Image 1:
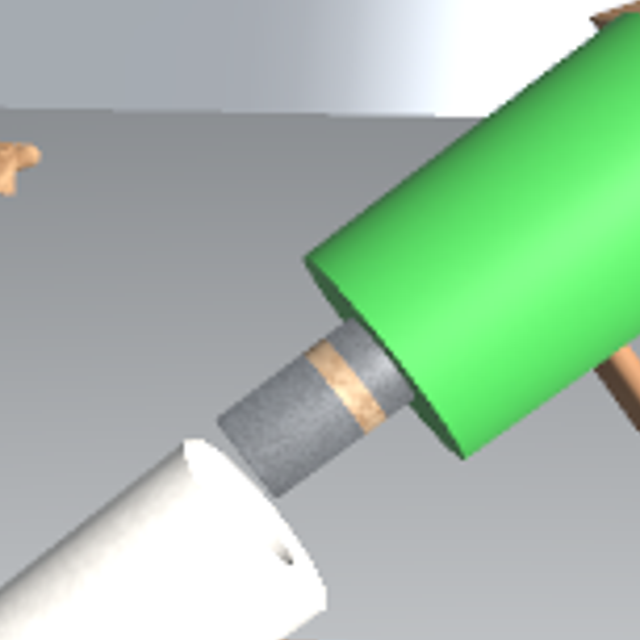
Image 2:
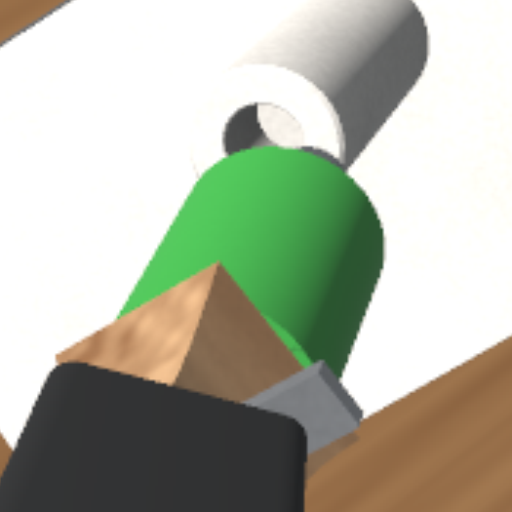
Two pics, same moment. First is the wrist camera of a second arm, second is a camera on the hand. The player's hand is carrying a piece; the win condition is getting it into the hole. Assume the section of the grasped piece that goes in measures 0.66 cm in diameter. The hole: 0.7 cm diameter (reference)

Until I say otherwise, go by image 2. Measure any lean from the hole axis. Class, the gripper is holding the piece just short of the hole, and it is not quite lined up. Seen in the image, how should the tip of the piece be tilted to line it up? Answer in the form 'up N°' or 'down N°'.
down 10°

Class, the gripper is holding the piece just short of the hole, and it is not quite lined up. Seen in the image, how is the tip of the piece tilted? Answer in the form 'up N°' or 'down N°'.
up 10°

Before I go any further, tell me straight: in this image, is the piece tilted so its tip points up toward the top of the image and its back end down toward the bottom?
Yes

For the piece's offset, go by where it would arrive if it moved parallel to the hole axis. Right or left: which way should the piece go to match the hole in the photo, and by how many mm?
Left, 4.3 mm

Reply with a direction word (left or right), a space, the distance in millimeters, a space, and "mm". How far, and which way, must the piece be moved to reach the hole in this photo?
left 4.3 mm

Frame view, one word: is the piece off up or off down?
down

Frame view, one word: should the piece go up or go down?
up
